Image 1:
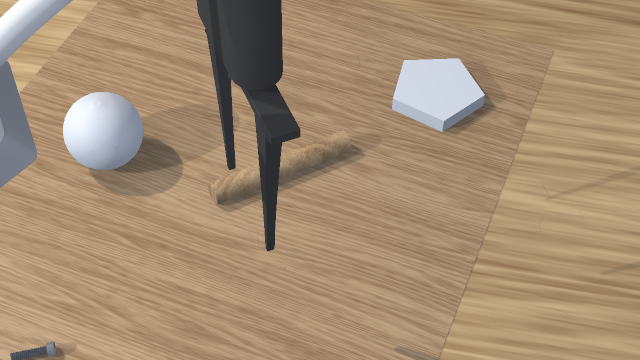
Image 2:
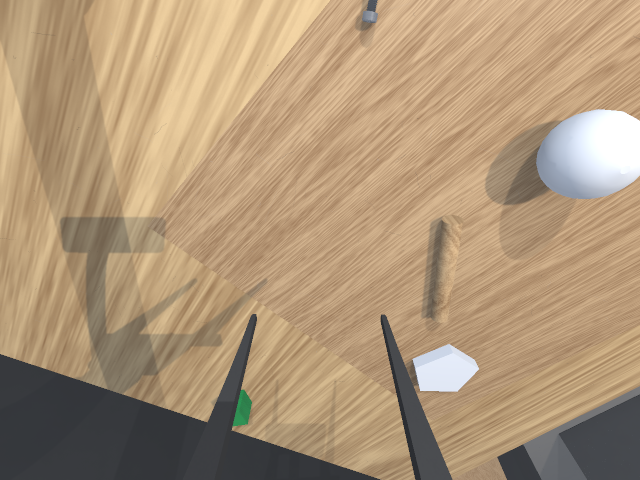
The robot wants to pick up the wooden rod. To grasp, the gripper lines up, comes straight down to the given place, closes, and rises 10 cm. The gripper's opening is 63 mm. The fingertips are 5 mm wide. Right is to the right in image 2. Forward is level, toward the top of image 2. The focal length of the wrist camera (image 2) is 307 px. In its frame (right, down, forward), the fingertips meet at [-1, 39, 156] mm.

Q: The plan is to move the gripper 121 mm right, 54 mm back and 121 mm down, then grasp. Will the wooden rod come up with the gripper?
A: Yes

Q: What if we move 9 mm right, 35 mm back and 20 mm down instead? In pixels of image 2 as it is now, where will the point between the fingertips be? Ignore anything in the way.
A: [334, 333]

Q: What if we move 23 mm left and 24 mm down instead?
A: [278, 286]

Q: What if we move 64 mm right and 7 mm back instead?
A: [442, 326]

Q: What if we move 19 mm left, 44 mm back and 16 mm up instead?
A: [282, 397]
